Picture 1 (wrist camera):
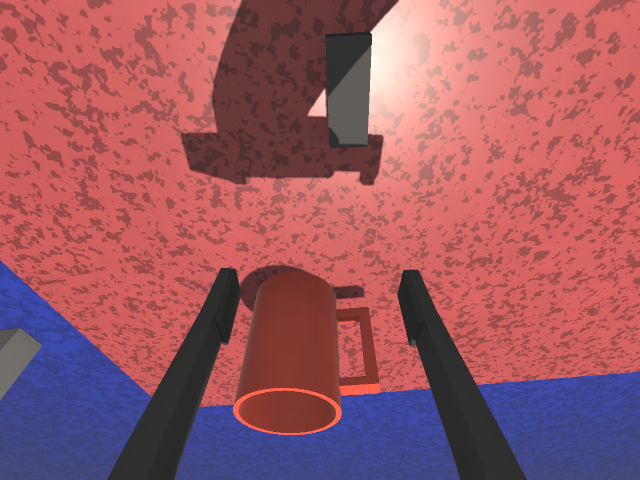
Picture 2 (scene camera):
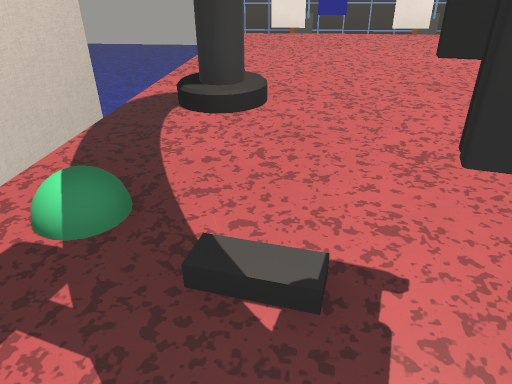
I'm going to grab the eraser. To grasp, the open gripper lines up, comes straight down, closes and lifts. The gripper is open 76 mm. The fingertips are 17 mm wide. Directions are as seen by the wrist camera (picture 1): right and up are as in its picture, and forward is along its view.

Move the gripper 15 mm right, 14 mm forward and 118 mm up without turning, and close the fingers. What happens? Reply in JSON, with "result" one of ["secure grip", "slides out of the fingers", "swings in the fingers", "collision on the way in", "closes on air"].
{"result": "secure grip"}
